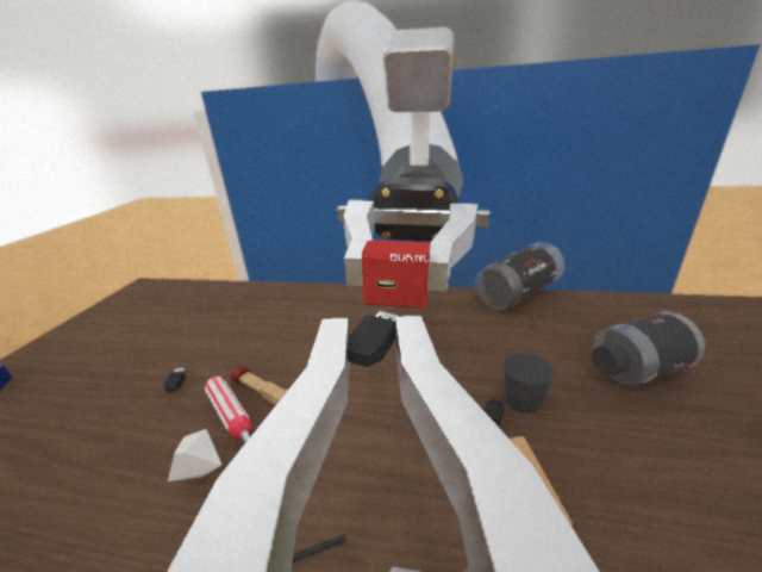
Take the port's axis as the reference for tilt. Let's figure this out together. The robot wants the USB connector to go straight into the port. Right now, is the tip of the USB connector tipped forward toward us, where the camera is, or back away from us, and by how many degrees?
Forward toward us, 4 degrees.
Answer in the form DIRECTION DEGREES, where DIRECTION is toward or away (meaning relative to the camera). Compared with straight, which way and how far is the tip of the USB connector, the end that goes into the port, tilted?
toward 4
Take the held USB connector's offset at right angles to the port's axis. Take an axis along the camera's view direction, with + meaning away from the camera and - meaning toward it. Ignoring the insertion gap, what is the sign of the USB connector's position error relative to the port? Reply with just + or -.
-
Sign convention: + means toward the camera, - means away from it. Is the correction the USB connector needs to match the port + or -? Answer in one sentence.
The correction is -.
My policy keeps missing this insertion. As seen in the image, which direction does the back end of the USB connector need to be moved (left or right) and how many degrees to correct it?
Right, 13 degrees
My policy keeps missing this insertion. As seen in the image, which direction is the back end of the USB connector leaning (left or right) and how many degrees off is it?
Left, 13 degrees
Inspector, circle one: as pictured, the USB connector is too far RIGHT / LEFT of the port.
Right
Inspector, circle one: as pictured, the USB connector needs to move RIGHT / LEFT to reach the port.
Left
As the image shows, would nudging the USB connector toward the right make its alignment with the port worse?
Yes
